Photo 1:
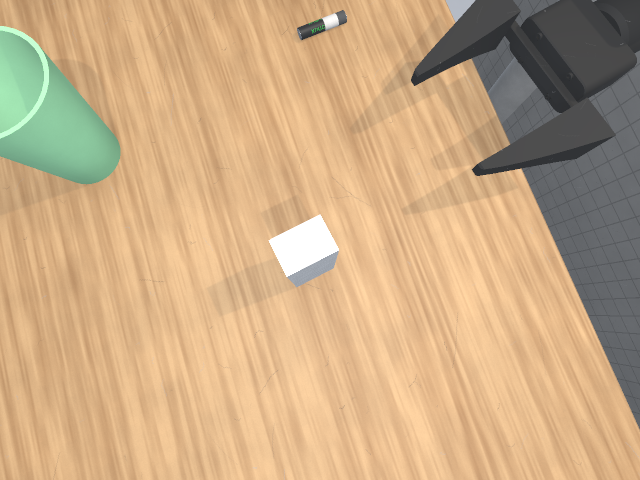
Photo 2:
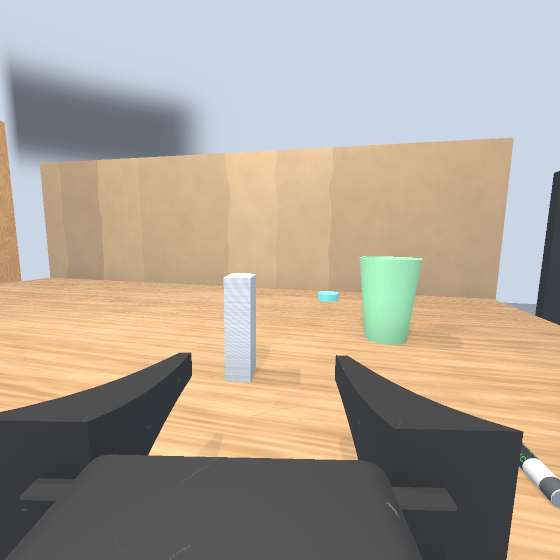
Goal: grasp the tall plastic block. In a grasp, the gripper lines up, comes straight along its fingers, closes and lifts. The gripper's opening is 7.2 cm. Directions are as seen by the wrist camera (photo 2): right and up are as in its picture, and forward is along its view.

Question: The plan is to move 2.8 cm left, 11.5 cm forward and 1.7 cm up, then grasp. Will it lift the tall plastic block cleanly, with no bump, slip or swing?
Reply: Yes

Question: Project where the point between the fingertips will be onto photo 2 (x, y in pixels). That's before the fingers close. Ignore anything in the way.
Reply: [238, 309]
